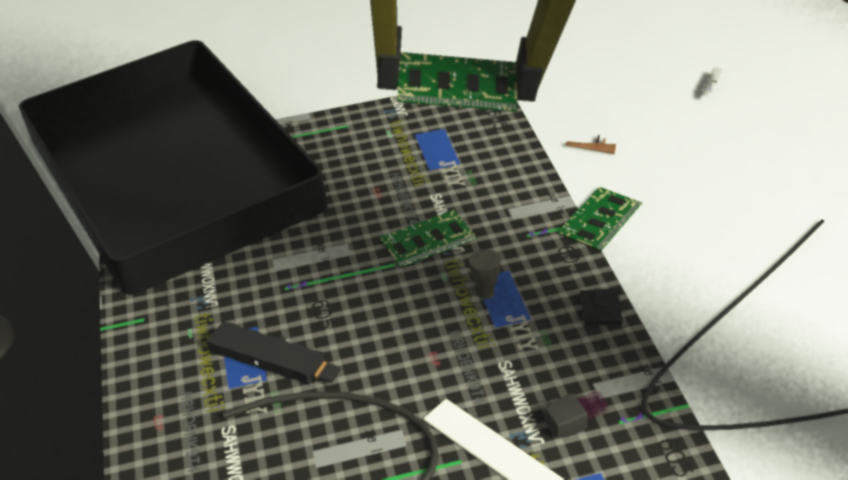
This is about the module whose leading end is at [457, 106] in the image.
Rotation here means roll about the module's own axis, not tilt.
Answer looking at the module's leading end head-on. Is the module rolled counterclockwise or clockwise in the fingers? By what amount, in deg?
0.0°
